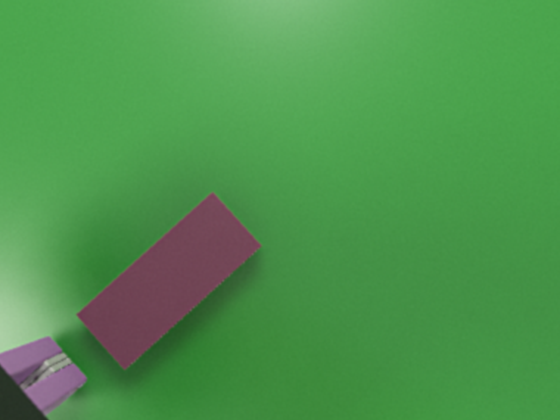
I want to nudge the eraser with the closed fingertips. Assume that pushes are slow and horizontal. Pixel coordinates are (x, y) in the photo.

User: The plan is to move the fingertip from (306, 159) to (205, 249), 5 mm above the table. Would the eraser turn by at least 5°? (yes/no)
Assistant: no
